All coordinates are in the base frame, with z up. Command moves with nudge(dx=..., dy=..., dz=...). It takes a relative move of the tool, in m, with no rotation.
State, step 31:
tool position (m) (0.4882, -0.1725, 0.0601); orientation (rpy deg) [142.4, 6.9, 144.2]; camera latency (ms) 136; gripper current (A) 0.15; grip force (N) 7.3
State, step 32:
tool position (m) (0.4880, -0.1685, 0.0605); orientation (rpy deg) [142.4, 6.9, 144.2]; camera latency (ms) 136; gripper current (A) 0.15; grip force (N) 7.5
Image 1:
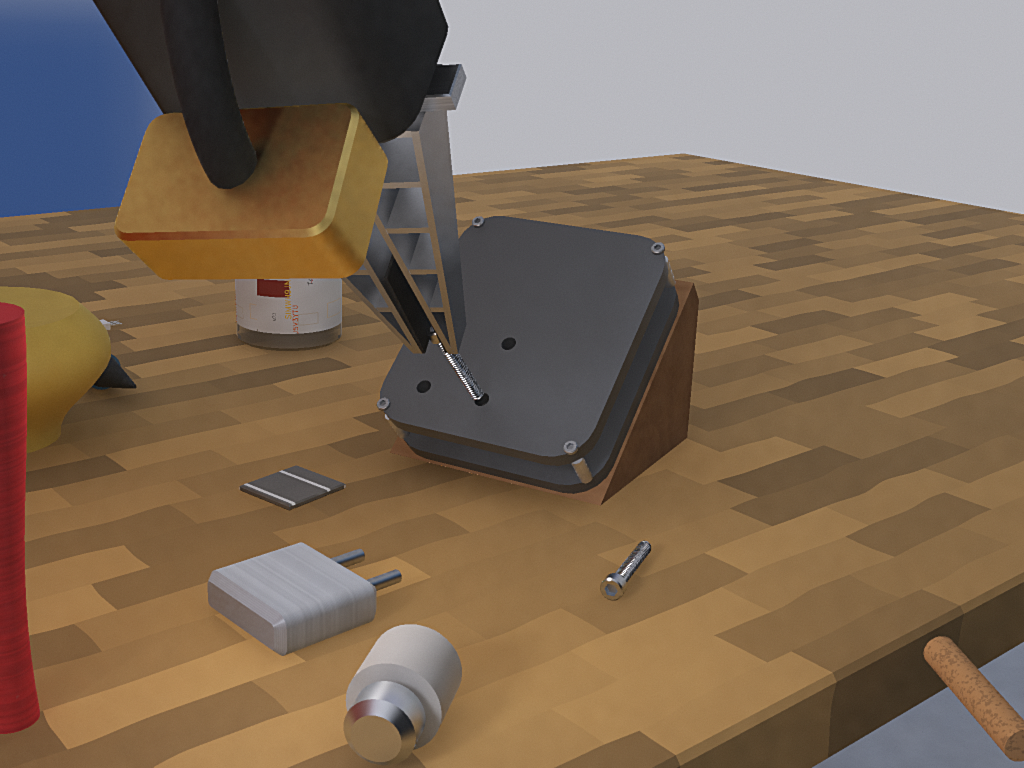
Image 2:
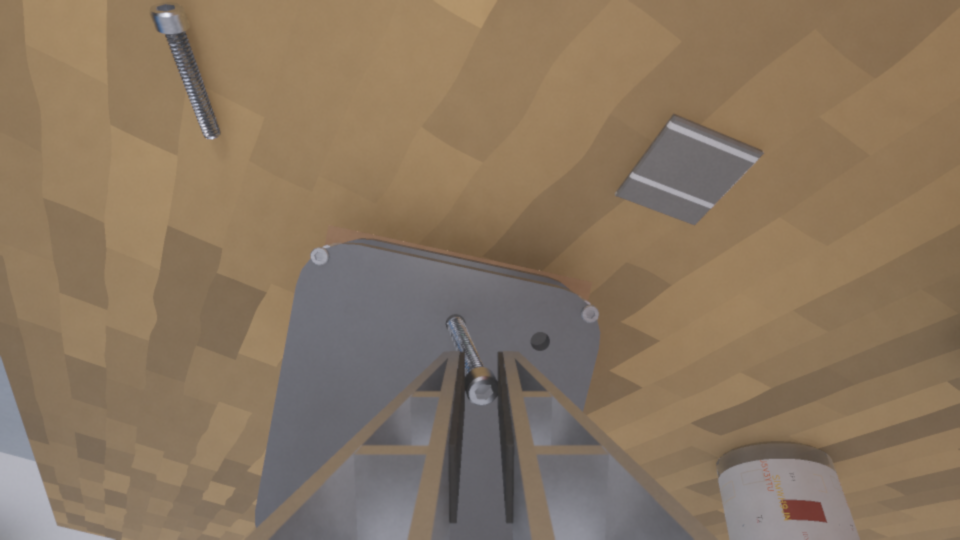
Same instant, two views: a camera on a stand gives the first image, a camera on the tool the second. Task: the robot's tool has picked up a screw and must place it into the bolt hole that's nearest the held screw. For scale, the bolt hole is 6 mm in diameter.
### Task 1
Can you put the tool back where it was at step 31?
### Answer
nudge(dx=0.0002, dy=-0.0040, dz=-0.0004)
